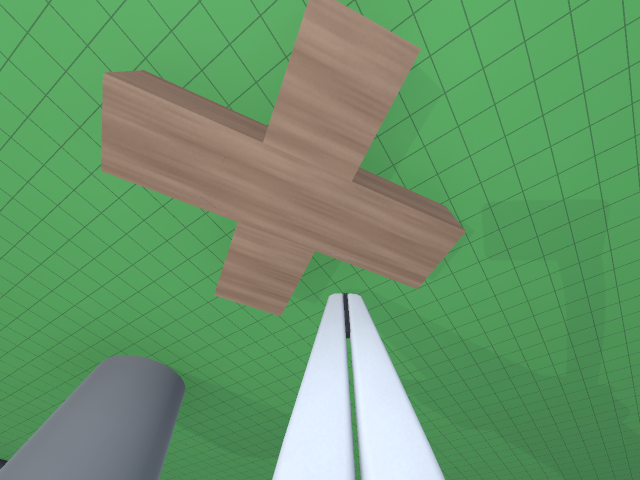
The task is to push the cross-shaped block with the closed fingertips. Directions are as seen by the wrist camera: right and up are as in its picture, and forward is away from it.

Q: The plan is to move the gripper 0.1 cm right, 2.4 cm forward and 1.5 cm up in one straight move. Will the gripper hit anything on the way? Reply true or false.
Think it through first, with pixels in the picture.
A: Path of the gripper's tip: [345, 296] to [342, 258]
Height above the table: 0.8 cm to -2.0 cm
After 0.9 cm, a finger hits the table at [343, 280].
Answer: true

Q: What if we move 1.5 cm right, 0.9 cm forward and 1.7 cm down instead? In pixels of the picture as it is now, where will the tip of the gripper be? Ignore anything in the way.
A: [374, 329]
